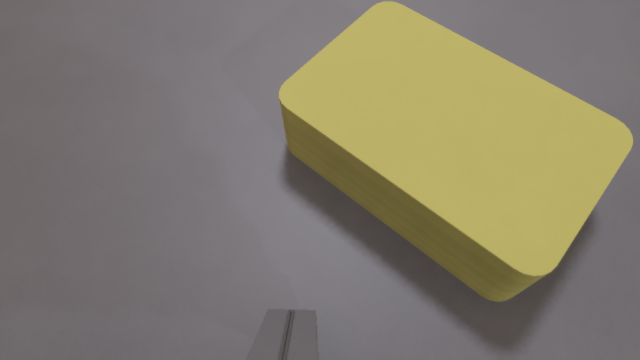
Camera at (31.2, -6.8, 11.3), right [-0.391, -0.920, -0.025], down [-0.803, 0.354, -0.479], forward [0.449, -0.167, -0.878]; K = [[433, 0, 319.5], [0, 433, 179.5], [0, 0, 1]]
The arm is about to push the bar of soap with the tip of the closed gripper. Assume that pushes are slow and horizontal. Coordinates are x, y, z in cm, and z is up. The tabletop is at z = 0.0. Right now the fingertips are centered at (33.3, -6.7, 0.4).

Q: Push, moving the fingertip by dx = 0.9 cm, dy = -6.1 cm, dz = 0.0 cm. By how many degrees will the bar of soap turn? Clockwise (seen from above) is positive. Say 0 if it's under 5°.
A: -28

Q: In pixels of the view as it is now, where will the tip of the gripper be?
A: (485, 208)

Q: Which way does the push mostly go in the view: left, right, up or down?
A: right

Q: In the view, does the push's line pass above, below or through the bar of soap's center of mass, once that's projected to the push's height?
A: Below it
